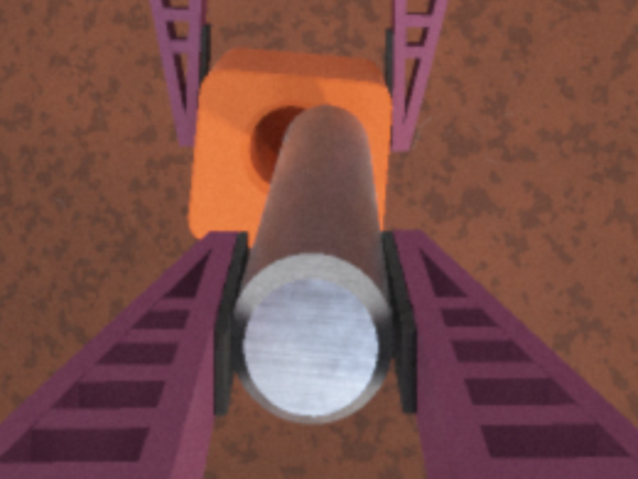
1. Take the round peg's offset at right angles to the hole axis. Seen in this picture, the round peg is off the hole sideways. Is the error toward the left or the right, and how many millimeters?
Toward the right, 8.3 mm

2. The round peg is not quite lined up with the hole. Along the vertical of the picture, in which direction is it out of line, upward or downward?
Upward

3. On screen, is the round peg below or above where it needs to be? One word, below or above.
above
